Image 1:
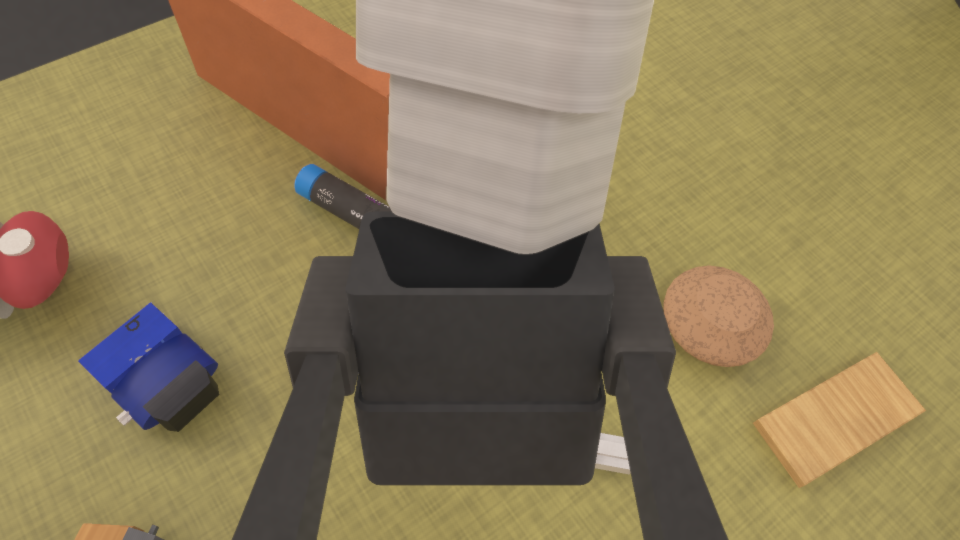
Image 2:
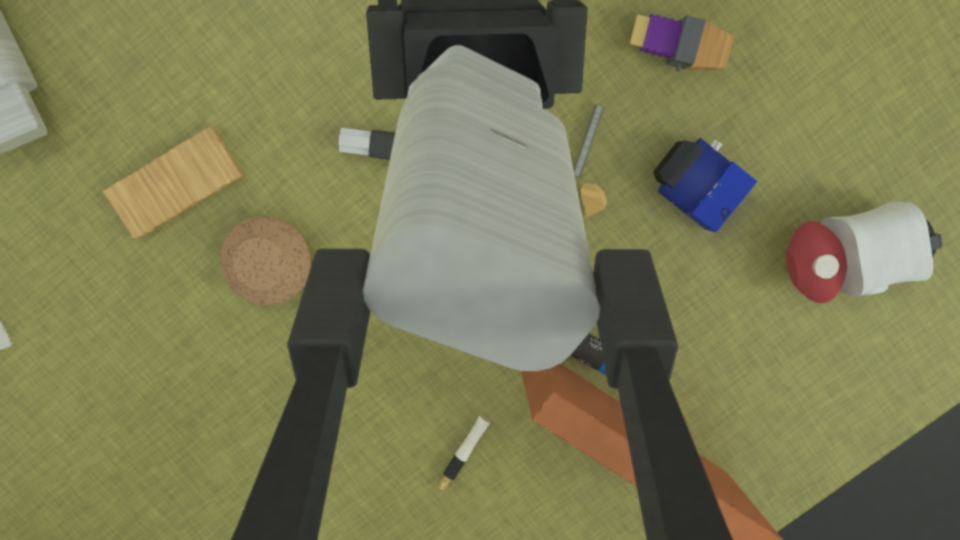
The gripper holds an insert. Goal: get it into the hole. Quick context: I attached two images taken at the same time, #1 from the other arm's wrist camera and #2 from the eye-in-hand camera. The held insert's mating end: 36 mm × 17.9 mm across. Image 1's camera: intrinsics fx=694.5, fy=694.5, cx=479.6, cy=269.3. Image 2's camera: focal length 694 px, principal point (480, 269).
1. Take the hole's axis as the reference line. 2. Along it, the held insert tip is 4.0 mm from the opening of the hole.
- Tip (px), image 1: (479, 214)
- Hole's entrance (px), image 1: (480, 250)
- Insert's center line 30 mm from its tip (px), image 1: (499, 19)
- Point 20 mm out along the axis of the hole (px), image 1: (480, 136)
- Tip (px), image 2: (483, 91)
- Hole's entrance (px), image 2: (481, 70)
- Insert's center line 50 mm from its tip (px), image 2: (482, 194)
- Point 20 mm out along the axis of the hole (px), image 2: (489, 92)
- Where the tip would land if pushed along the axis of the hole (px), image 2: (481, 86)
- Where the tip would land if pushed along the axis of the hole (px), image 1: (479, 234)
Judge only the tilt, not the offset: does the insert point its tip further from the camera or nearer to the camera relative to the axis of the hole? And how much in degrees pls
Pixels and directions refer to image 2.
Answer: Nearer, 6.6°
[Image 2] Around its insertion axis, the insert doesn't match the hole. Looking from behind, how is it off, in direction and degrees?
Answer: Clockwise by 26.9°
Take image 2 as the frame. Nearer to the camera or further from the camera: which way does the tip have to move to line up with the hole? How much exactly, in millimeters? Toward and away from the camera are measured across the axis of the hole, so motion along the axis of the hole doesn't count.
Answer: Nearer, 4 mm
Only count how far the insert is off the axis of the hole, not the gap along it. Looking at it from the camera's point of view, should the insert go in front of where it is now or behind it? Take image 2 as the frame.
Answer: front
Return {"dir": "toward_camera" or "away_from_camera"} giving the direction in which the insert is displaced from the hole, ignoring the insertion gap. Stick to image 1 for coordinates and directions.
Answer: {"dir": "away_from_camera"}
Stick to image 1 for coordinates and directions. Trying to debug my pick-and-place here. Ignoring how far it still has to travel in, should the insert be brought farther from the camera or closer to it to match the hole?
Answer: Closer
